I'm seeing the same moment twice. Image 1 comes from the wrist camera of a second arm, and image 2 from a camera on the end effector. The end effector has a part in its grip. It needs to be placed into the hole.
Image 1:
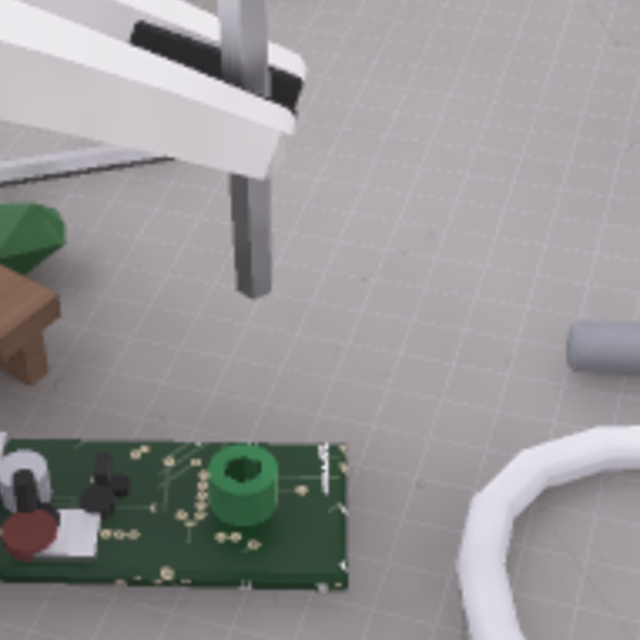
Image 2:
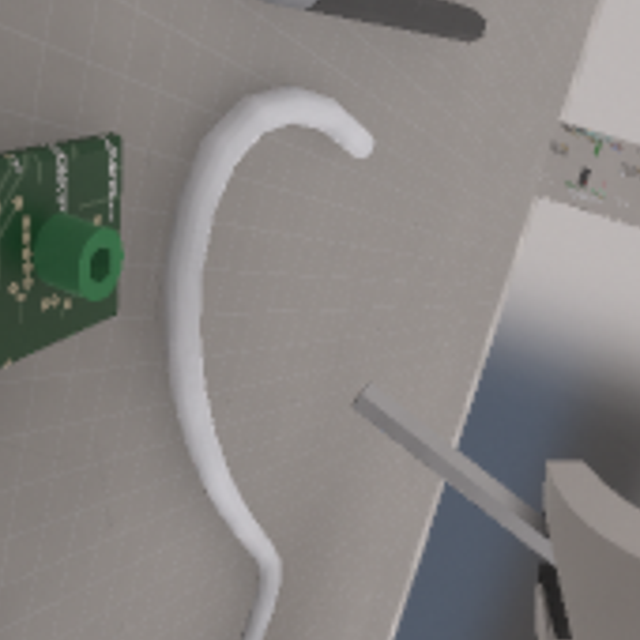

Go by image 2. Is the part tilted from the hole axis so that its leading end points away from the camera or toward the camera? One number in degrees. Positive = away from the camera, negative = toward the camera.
-9

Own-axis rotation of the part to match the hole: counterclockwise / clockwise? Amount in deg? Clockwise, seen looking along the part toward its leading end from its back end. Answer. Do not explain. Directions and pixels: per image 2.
3° counterclockwise

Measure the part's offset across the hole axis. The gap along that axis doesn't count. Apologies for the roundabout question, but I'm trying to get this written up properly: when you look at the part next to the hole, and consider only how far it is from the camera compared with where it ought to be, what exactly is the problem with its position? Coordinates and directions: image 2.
It's too far from the camera

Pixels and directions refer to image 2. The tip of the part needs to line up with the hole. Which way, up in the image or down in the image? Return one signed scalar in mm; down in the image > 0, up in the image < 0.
-4.3

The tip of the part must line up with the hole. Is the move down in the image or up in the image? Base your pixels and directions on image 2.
Up
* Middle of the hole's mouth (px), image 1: [242, 468]
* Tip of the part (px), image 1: [255, 284]
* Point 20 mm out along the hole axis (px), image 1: [240, 360]
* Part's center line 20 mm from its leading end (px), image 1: [250, 184]
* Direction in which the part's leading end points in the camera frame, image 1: [0.07, 0.40, 0.91]
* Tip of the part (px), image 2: [360, 394]
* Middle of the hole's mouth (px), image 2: [101, 265]
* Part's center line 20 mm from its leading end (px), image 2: [481, 489]
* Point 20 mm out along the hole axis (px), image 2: [237, 313]
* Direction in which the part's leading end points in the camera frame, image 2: [-0.79, -0.61, -0.04]
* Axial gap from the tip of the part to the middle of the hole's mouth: 37.4 mm
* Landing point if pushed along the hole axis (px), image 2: [111, 303]
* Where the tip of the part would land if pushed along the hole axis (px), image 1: [258, 500]

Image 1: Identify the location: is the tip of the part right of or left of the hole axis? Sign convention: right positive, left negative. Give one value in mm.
2.0

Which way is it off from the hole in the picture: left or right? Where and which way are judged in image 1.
Right
